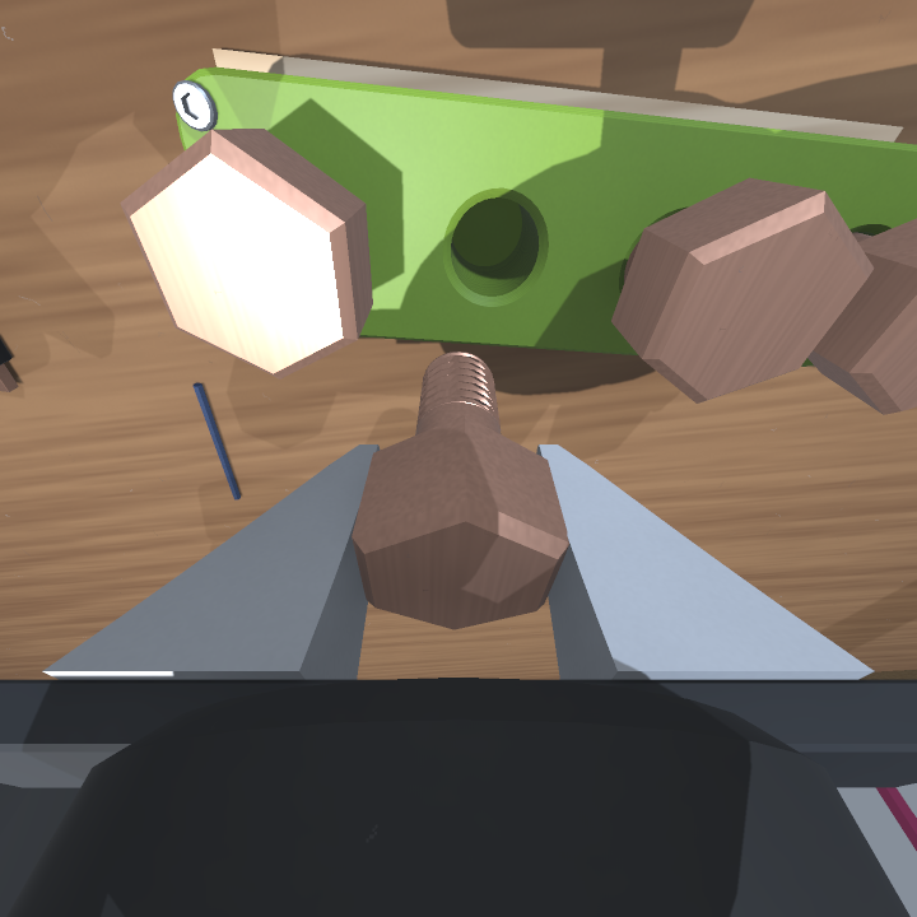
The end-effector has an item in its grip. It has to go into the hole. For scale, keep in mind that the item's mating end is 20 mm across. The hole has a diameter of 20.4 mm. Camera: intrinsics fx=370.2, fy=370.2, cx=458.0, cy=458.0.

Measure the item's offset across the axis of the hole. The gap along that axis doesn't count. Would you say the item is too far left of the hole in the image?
Yes
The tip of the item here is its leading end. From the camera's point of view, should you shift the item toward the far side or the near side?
The near side
